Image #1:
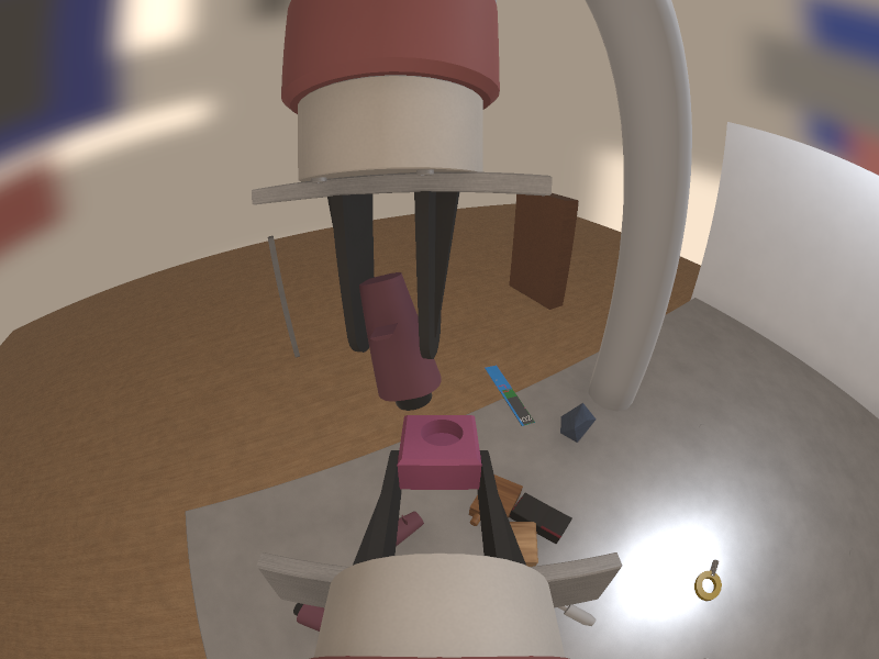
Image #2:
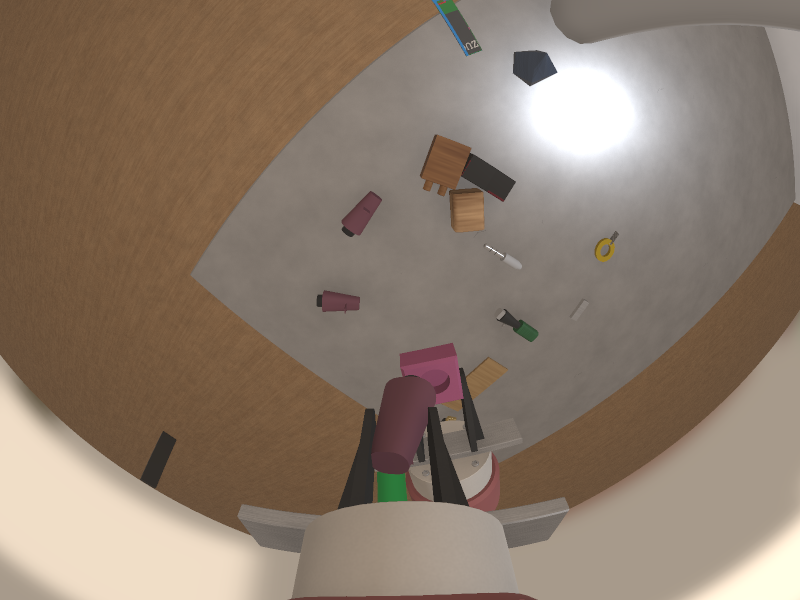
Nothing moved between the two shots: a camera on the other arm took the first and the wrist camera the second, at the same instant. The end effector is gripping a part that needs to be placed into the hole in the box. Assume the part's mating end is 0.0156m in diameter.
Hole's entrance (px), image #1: [441, 432]
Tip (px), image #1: [414, 400]
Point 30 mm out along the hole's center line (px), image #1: [442, 369]
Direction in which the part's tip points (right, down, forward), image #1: [0.21, 0.92, 0.33]
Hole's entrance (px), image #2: [434, 382]
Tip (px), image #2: [412, 386]
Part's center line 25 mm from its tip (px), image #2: [403, 418]
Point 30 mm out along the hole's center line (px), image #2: [441, 418]
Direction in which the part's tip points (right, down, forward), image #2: [0.21, -0.36, 0.91]
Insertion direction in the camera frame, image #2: [-0.01, -0.36, 0.93]
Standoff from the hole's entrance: 10.6 mm
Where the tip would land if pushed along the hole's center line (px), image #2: [411, 375]
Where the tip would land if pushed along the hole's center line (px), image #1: [415, 420]
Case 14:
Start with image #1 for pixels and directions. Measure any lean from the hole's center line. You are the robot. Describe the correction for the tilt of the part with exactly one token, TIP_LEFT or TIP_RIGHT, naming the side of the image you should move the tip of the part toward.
TIP_LEFT
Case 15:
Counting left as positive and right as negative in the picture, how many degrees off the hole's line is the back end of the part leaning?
12.3°
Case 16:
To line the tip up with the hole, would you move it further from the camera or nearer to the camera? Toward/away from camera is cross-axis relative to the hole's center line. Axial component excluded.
Nearer
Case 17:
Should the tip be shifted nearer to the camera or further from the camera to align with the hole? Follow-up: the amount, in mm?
8.5 mm nearer
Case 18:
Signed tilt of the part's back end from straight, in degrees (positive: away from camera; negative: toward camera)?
+3.1°
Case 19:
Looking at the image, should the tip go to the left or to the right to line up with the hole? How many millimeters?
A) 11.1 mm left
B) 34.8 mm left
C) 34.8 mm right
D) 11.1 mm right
D
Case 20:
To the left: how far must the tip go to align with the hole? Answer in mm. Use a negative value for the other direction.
-11.1
